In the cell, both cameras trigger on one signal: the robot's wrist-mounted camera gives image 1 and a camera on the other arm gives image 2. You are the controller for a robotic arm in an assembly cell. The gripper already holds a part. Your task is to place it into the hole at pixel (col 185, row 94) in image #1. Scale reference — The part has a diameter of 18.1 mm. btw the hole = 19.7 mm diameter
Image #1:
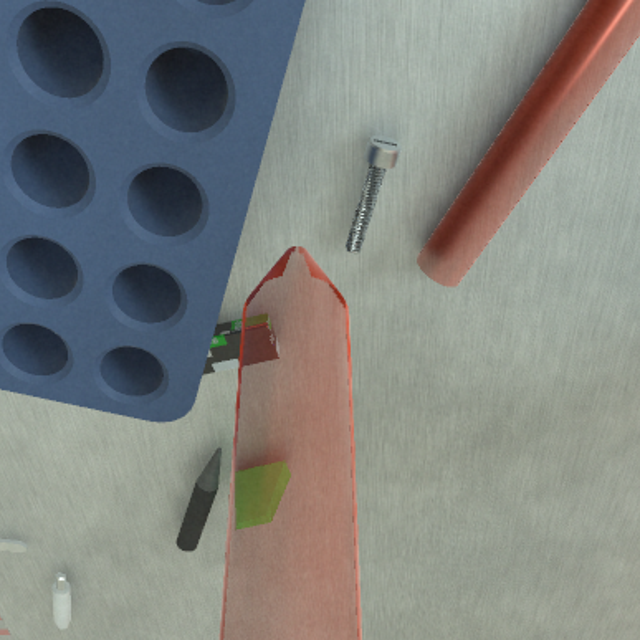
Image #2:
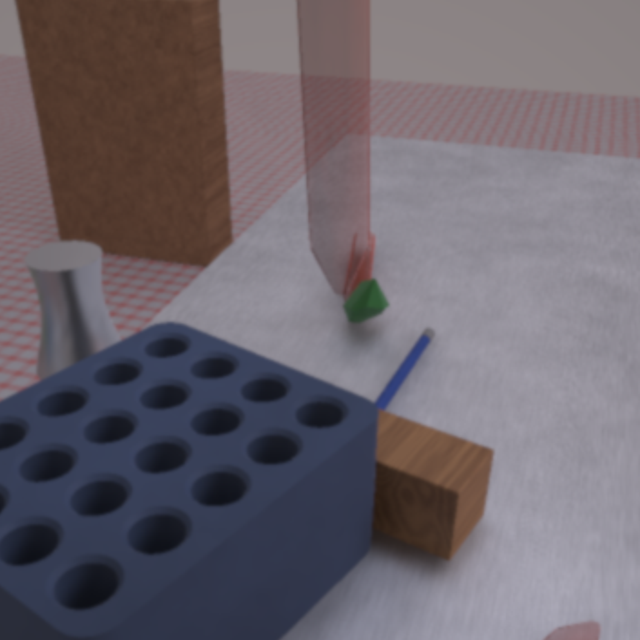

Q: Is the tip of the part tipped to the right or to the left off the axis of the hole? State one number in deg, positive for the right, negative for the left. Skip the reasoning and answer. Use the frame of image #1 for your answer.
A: 0
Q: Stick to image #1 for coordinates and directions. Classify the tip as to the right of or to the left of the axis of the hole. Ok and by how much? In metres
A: 0.0260 m right
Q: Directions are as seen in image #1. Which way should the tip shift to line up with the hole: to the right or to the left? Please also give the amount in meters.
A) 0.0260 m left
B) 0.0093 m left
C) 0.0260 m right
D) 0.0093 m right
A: A
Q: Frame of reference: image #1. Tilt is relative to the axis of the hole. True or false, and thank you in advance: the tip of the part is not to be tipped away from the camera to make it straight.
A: False
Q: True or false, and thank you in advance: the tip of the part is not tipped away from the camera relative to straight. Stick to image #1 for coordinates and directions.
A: True
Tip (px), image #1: (296, 256)
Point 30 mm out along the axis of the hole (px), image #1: (173, 153)
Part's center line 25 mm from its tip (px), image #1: (295, 353)
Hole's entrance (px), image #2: (271, 445)
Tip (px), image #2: (340, 291)
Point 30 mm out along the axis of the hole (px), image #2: (269, 378)
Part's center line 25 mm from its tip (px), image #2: (338, 218)
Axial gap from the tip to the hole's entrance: 0.0687 m
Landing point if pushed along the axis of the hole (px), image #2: (336, 462)
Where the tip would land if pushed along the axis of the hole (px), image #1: (296, 98)
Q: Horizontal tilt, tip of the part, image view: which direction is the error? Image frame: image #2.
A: Right
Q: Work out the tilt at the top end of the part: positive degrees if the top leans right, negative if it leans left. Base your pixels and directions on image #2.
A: -3°
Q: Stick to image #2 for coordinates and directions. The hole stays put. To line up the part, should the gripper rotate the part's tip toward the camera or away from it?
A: Rotate the tip 6° toward the camera.
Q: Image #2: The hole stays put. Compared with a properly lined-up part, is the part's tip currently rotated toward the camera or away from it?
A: The tip is rotated 6° away from the camera.
